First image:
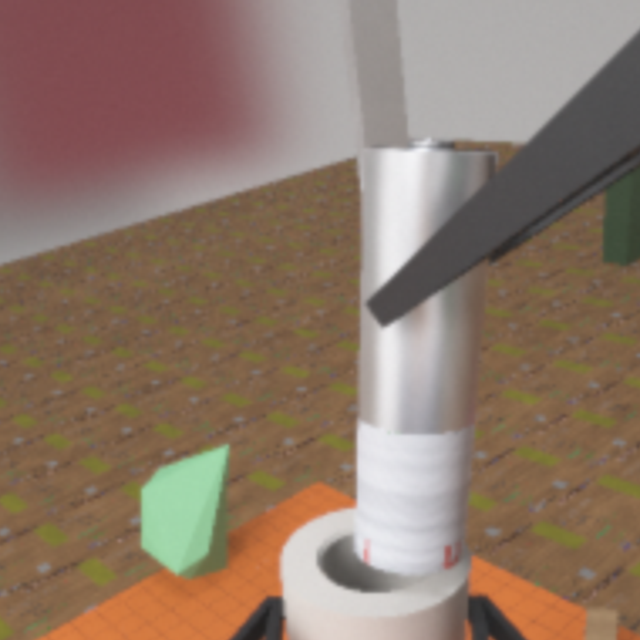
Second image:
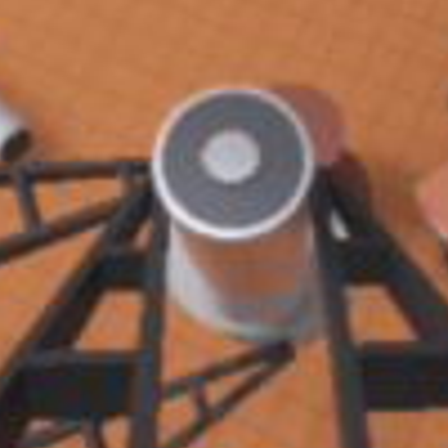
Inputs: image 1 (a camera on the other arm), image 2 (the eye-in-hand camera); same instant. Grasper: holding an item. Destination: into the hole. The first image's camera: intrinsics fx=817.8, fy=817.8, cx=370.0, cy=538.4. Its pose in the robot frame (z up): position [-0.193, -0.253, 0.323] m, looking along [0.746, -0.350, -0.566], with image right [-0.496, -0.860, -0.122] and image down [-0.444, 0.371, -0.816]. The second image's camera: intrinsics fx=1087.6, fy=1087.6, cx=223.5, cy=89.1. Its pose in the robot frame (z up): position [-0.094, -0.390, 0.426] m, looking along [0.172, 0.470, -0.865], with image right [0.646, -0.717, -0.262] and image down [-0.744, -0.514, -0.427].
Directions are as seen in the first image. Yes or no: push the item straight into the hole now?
No. Tilt the item's rear end 2° left and 9° closer to the camera, pivoting on its tip. Move the item 7 mm left and 1 mm farther from the camera. Then push it straight in.
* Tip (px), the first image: [409, 550]
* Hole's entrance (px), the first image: [375, 556]
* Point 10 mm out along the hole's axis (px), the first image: [375, 513]
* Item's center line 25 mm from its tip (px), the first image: [416, 425]
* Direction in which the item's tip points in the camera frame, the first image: [-0.03, 0.90, 0.43]
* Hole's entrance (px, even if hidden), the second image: [252, 237]
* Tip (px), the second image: [253, 269]
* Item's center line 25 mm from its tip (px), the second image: [247, 239]
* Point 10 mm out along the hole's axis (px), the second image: [241, 226]
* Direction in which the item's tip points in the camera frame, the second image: [0.06, 0.36, 0.93]
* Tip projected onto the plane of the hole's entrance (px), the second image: [256, 272]
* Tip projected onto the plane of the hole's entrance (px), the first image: [409, 560]
